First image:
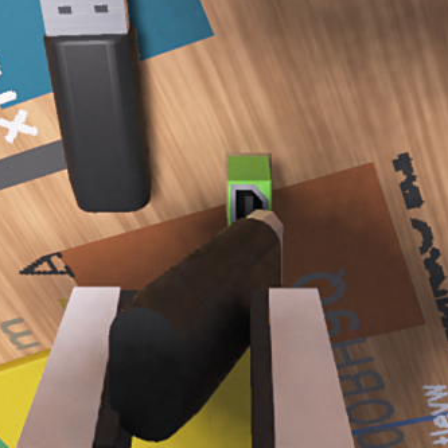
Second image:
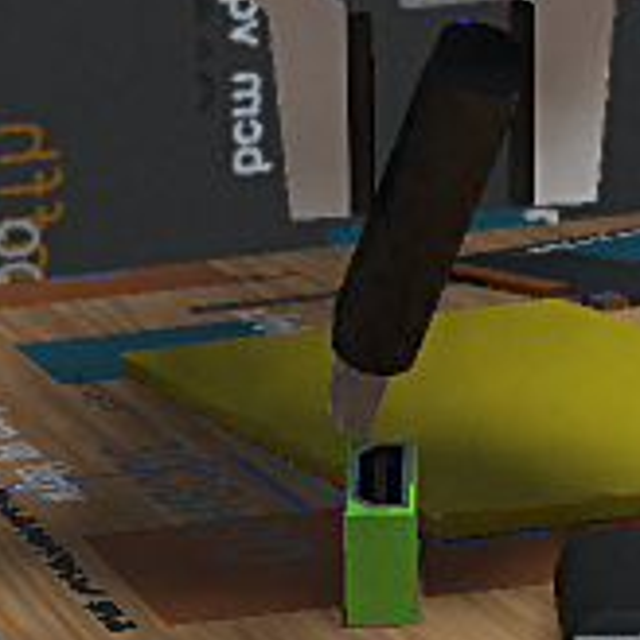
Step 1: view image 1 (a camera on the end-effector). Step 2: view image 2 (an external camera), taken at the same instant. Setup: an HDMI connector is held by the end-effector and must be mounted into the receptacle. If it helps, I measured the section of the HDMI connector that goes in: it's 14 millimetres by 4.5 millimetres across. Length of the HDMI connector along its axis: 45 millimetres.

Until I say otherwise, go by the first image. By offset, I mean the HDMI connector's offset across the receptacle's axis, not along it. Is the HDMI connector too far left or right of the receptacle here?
right
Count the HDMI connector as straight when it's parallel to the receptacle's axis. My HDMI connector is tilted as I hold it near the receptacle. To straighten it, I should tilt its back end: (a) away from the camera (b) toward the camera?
a
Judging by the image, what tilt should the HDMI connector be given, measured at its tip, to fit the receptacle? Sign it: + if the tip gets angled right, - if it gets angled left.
-18°
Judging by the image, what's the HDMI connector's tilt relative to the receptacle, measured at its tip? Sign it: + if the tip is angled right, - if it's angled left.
18°
